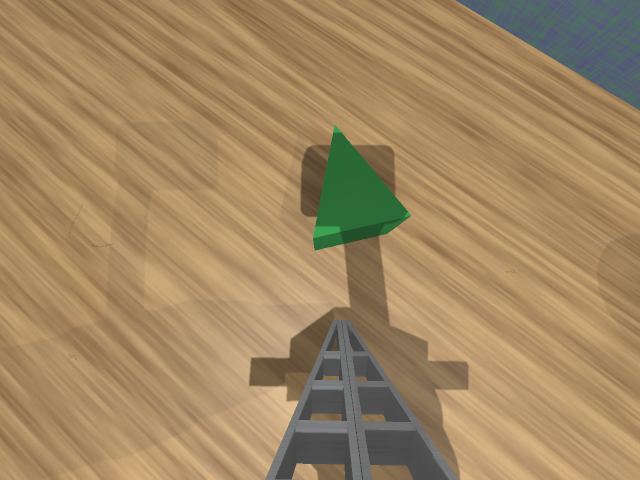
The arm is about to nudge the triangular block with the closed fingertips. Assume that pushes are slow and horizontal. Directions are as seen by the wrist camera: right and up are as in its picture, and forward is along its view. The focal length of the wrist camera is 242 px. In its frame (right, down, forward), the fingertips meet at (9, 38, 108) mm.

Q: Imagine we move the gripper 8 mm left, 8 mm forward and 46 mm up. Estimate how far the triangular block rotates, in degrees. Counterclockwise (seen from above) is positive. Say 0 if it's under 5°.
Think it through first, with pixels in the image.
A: The push goes from (341, 325) to (323, 224).
In the image, it goes mostly up.
The center of mass is at (347, 204). Projected to the push's height, it's at (346, 208).
The push's line passes left of the center of mass.
Pushing up, left of the center of mass, turns it clockwise.
Answer: -24

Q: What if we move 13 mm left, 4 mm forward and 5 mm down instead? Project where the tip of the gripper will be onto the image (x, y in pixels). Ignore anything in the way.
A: (312, 333)

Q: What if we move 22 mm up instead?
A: (341, 277)

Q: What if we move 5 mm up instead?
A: (341, 314)
